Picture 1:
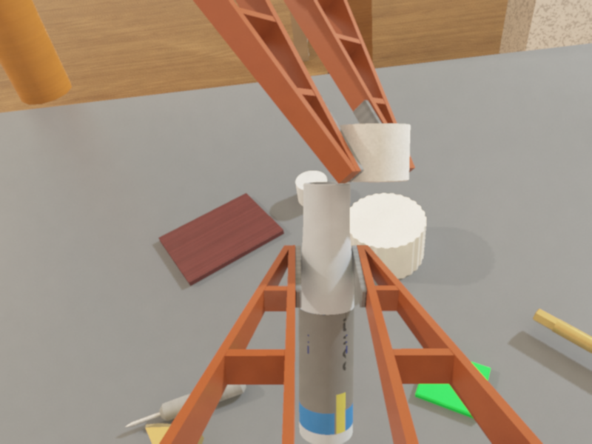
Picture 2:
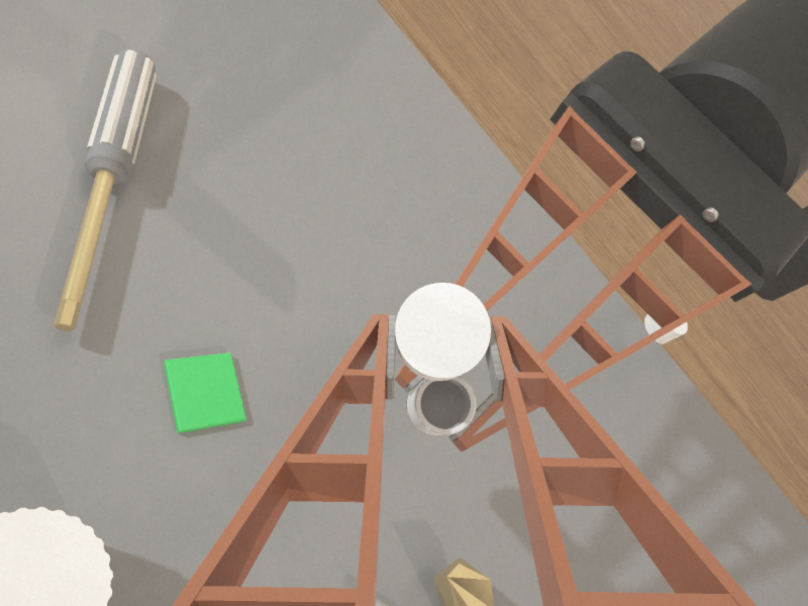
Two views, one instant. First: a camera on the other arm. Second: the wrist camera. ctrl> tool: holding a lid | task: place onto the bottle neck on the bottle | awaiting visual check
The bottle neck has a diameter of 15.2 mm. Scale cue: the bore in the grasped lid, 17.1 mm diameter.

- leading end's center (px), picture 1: (372,180)
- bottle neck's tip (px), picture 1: (326,183)
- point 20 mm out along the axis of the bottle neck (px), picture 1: (326,119)
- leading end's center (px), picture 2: (438,337)
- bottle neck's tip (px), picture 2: (445,403)
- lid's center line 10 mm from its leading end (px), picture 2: (441,332)
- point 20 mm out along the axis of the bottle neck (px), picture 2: (451,403)
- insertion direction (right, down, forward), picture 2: [-0.01, 0.16, 0.99]
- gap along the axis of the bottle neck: 1 mm
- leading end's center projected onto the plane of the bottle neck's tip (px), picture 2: (438,337)
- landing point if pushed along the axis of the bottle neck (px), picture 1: (372,184)
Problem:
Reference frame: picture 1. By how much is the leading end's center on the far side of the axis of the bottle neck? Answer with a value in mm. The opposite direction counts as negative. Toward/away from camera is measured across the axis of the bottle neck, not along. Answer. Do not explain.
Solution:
-8
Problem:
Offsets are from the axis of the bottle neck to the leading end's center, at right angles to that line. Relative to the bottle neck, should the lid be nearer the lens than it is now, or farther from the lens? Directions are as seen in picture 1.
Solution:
Farther
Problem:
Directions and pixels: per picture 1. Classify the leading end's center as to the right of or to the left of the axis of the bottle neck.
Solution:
right
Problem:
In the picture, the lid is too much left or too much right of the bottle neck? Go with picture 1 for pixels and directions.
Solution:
Too much right
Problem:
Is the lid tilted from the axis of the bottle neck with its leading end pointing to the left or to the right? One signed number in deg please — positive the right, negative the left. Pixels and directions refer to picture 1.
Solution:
0
